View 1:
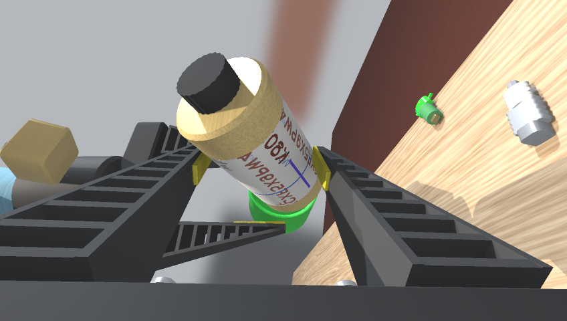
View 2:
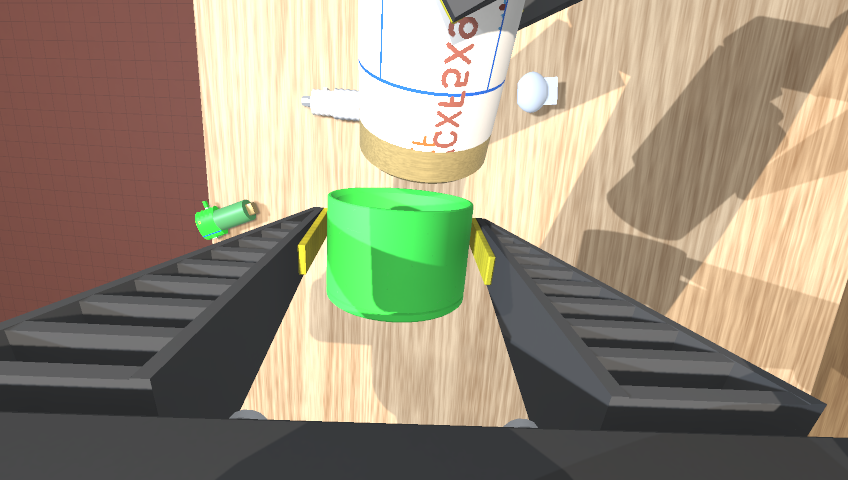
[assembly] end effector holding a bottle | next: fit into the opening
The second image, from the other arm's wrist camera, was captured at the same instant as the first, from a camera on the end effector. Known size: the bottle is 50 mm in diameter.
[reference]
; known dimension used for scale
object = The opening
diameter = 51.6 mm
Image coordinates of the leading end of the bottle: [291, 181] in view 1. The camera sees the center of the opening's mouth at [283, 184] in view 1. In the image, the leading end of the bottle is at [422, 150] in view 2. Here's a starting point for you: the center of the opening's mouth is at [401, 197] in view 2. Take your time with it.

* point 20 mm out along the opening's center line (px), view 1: [286, 171]
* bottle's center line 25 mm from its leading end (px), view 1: [278, 165]
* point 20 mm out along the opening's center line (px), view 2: [404, 146]
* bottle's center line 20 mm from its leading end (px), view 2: [428, 101]
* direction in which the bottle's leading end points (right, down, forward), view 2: [-0.11, 0.71, 0.70]
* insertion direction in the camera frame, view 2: [-0.08, 0.96, 0.27]
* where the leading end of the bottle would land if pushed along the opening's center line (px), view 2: [419, 197]
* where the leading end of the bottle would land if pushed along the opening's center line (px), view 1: [289, 192]
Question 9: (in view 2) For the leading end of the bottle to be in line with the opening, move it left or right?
left
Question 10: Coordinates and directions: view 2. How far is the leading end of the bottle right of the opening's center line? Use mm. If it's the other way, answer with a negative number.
7.2
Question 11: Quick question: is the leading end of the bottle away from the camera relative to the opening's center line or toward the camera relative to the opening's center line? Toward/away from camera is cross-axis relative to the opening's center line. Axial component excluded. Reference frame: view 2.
away
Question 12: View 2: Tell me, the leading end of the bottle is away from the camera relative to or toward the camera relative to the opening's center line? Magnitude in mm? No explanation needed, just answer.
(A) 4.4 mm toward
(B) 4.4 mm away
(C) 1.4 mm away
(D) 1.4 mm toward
B
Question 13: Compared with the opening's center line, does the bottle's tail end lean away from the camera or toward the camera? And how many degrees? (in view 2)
29° toward
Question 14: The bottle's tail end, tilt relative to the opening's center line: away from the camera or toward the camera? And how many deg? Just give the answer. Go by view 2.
29° toward
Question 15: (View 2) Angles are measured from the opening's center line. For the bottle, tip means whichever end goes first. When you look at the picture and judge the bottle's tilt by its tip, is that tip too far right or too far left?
The tip is too far left.
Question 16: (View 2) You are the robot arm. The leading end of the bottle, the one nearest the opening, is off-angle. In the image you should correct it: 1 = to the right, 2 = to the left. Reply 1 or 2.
1
